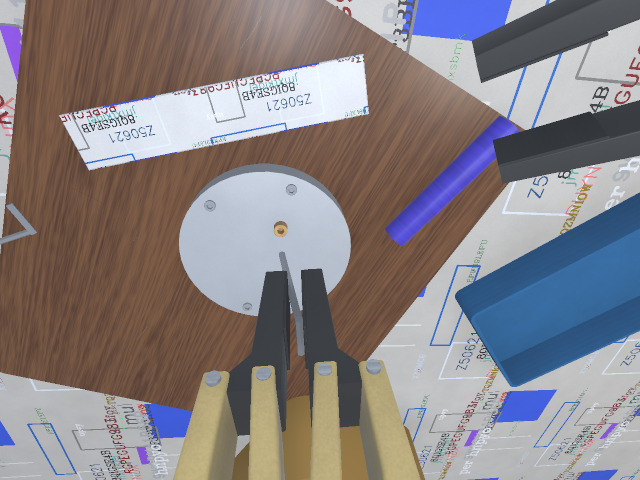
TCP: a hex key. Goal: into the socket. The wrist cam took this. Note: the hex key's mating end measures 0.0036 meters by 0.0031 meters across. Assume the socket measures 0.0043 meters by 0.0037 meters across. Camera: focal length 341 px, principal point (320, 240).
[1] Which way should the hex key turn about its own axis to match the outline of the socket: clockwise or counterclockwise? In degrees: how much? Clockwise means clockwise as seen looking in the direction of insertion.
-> Can't tell exactly from this view: probably between 23 degrees clockwise and 20 degrees counterclockwise. A closer look or another angle would help.
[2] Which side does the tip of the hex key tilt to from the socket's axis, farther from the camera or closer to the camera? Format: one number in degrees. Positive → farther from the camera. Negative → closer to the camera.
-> -1
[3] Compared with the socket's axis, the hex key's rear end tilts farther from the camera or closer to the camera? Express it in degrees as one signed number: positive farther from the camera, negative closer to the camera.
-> 1
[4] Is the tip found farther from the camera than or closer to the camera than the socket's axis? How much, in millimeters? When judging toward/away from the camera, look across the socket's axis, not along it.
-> Farther, 2.7 mm
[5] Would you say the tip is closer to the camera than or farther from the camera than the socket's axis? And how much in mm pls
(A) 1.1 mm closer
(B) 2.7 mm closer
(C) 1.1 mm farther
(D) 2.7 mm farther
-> D
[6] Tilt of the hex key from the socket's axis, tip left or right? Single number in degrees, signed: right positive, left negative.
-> -8
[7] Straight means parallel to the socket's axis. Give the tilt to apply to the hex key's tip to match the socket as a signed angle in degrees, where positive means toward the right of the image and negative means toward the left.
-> +8°
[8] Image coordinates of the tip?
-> (281, 253)
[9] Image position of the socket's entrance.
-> (280, 231)
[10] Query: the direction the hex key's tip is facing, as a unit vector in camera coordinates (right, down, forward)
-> [-0.23, -0.51, 0.83]
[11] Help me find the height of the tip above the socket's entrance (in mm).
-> 20.0 mm
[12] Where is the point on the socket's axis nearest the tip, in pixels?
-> (280, 249)
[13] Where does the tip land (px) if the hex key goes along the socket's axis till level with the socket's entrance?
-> (281, 235)
